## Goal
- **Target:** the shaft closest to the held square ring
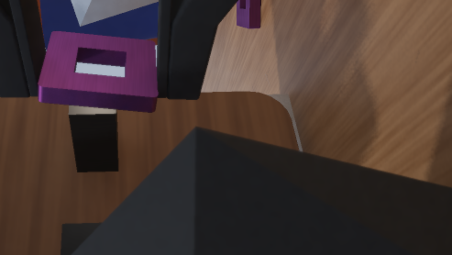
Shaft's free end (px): (92,95)
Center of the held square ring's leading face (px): (99,77)
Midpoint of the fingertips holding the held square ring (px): (100,76)
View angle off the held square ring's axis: 58 deg
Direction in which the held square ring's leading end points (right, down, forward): [-0.11, 0.83, 0.55]
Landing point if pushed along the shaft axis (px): (101,94)
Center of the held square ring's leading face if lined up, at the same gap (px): (90,78)
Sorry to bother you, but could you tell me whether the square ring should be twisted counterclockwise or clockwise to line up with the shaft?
Counterclockwise
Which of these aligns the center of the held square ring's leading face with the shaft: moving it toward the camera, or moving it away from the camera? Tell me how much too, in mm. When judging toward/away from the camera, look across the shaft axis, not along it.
Toward, 0.1 mm
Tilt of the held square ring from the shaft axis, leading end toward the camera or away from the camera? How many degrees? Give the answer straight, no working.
Toward, 16 deg
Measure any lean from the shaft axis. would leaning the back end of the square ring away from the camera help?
no
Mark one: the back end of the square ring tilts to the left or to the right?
right
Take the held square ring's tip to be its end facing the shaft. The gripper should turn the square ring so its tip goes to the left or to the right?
So the tip goes to the right.
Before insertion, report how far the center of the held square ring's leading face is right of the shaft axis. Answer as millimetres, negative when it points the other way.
2.2
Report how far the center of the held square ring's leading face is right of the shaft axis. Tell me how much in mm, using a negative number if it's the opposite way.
2.2
